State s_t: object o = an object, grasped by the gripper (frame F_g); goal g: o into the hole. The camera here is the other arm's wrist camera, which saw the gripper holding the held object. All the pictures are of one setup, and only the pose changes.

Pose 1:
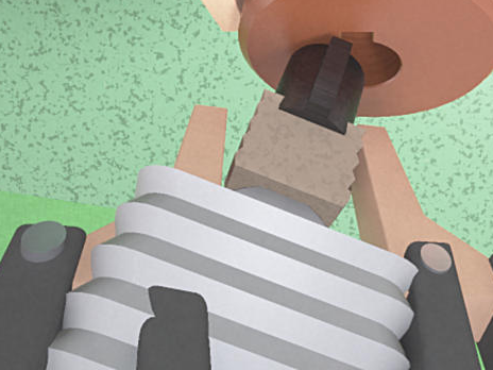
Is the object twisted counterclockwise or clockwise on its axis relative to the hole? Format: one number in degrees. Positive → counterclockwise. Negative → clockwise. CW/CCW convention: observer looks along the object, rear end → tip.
-19.5

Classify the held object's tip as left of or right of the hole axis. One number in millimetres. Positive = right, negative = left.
-7

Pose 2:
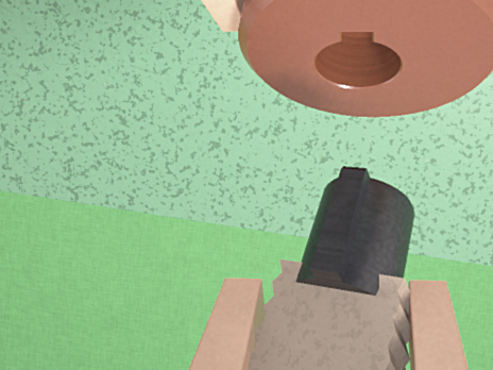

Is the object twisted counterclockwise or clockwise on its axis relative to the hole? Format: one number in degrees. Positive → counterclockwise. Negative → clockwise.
14.4

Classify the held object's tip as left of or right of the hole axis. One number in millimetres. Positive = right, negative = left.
3

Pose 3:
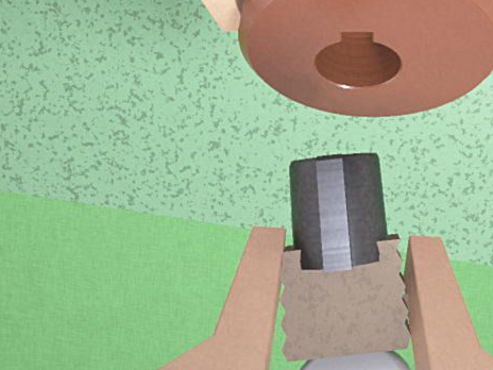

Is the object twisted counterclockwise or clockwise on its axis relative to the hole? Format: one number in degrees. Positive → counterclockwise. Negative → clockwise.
1.9

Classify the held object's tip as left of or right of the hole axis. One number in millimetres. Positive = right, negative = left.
-4

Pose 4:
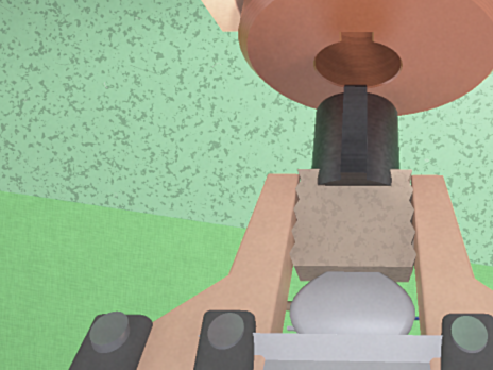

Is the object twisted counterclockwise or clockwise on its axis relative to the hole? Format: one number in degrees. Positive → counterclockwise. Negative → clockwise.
0.0

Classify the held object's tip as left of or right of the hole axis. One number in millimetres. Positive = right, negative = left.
0

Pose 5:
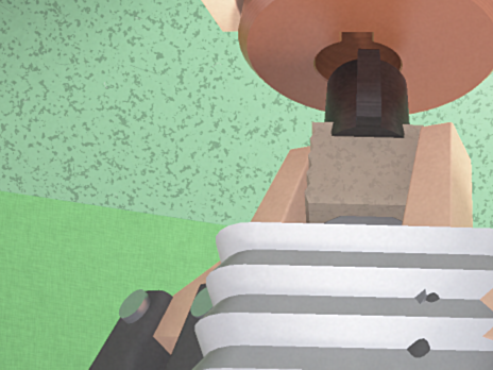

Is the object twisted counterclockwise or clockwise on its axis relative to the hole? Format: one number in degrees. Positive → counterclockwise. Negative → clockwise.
-2.4

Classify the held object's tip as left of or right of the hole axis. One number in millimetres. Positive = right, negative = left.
2

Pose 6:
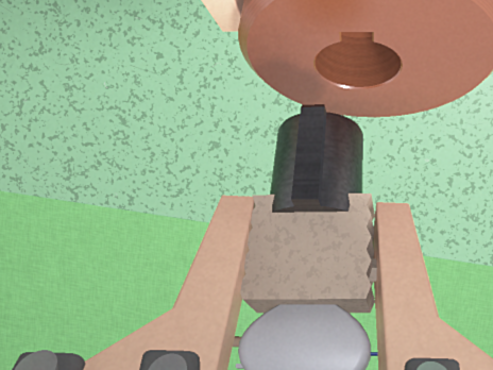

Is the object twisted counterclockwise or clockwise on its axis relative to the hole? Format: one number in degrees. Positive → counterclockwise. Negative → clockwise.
3.6

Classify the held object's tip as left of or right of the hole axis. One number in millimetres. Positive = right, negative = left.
-7

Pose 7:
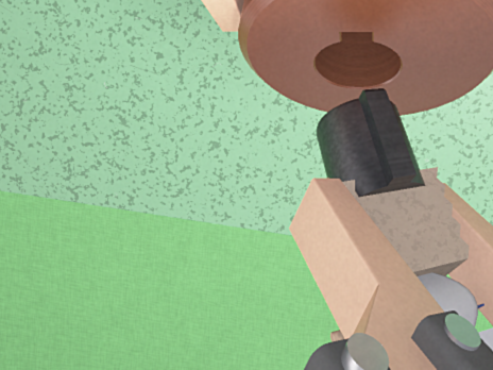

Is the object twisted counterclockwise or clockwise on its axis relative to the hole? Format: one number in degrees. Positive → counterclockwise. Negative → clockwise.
-19.6

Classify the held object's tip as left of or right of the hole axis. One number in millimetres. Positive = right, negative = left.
0

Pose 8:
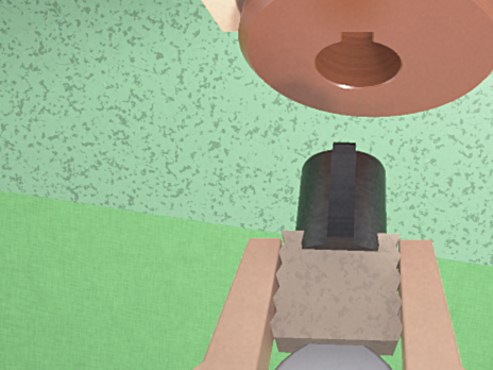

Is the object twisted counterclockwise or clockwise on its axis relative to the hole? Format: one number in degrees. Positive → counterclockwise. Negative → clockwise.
-2.8

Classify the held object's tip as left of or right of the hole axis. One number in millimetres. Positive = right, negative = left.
-2
